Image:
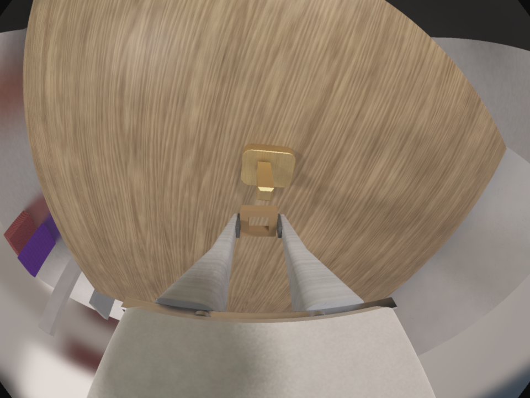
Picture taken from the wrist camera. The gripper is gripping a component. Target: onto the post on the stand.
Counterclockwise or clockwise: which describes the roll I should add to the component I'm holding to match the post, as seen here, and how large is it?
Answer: Clockwise, 5°.
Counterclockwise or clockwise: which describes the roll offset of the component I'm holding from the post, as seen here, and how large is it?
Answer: Counterclockwise, 5°.
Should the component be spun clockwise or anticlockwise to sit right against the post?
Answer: clockwise
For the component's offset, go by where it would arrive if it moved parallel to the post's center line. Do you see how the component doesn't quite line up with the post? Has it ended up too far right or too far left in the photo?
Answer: It's ended up too far left.
